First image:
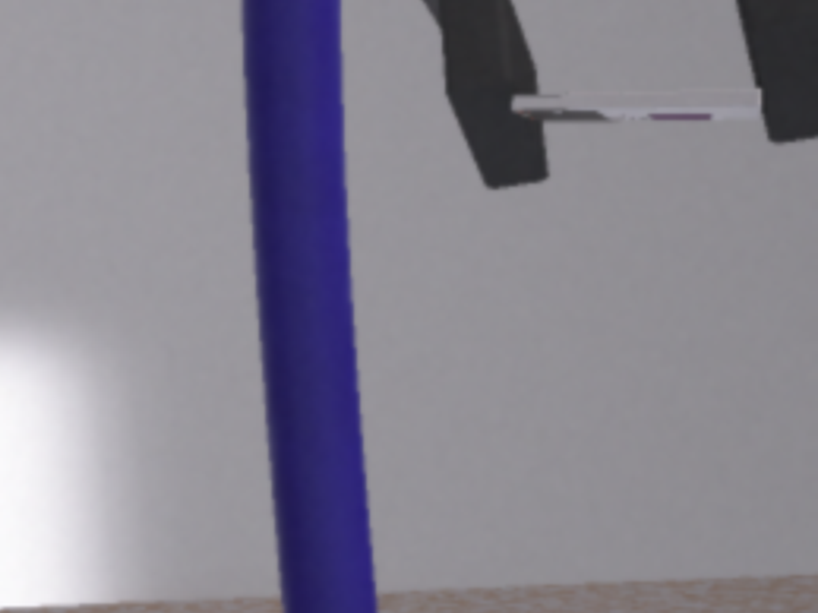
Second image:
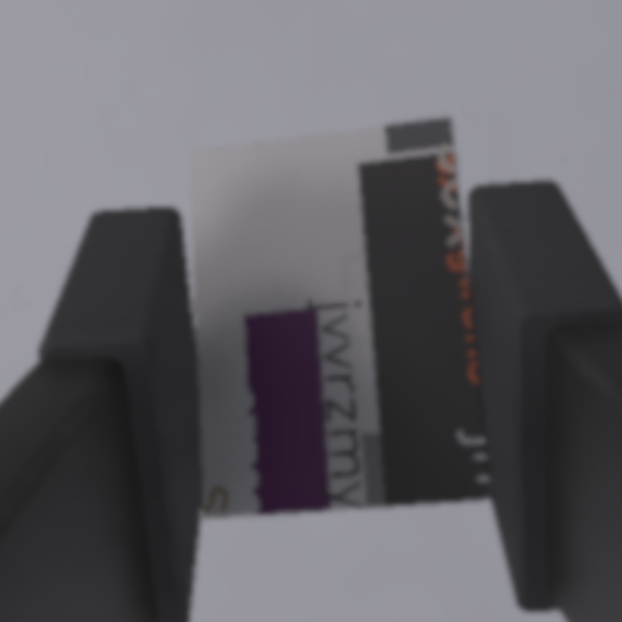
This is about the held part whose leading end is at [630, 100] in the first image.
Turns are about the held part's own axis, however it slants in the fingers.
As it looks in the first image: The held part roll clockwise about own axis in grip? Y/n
Yes
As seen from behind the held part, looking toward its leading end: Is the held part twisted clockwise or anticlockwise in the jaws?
Anticlockwise
